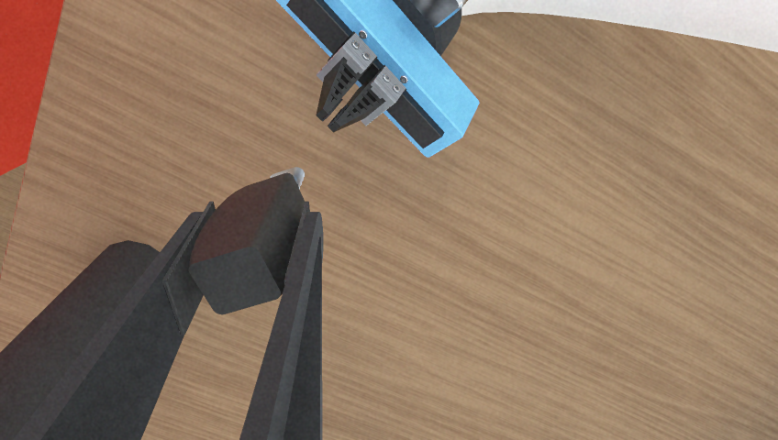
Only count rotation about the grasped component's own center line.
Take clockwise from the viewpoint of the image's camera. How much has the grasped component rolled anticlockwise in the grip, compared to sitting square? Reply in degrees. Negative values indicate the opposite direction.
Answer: 19
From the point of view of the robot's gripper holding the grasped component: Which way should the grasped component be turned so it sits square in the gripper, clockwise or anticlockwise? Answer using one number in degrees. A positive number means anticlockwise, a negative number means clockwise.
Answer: -19
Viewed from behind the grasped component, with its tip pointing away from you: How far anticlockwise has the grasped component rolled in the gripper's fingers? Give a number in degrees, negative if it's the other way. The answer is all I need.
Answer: 19
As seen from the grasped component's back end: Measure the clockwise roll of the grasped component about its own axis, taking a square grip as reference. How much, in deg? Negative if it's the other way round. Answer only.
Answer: -19
